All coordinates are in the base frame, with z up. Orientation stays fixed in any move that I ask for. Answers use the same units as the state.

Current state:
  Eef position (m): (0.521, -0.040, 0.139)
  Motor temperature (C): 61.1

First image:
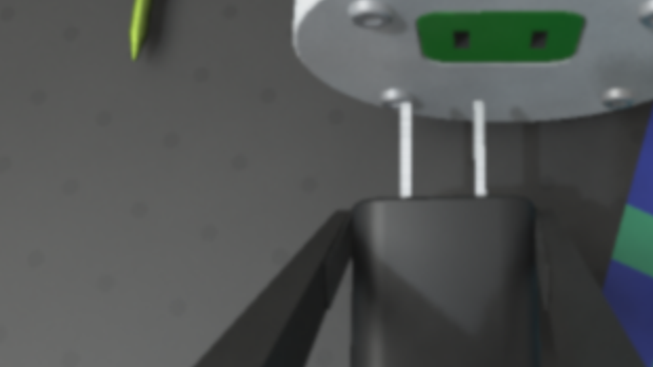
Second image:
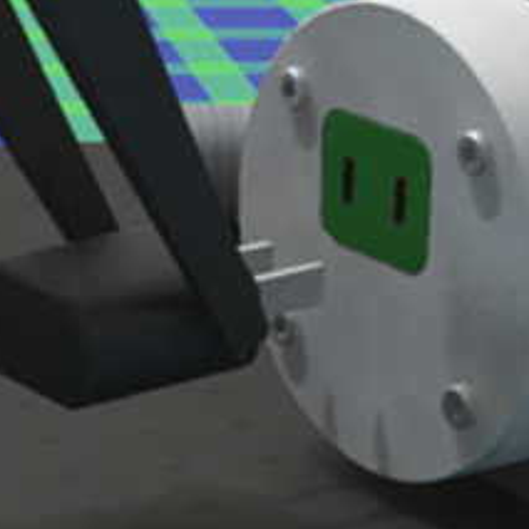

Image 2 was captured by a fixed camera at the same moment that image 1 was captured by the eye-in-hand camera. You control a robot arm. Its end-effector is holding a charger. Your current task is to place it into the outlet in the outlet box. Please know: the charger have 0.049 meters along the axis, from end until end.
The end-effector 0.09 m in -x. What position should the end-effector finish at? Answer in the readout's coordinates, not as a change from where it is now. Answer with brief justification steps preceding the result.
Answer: Now at (0.521, -0.040, 0.139)
Move by (-0.090, 0.000, 0.000)
x: 0.521 - 0.090 = 0.431
y: -0.040 + 0.000 = -0.040
z: 0.139 + 0.000 = 0.139
Answer: (0.431, -0.040, 0.139)
